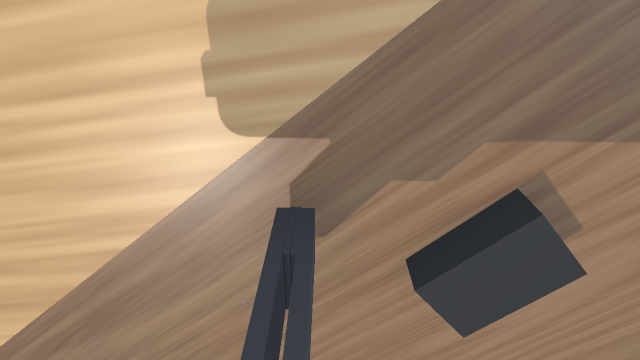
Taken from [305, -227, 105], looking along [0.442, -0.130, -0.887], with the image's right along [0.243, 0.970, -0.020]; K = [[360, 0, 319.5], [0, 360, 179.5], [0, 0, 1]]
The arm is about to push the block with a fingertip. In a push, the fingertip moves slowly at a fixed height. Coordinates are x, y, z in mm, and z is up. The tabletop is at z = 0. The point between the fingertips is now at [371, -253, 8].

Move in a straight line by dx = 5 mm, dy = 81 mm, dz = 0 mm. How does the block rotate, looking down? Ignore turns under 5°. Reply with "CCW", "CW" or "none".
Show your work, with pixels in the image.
The push goes from [296, 233] to [555, 196].
In the image, it goes mostly right.
The center of mass is at [489, 266].
The push's line passes above the center of mass.
Pushing right, above the center of mass, turns it clockwise.
Answer: CW

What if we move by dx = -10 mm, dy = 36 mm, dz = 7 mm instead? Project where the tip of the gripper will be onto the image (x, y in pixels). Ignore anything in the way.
[404, 198]

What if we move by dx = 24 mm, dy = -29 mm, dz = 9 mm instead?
[232, 317]
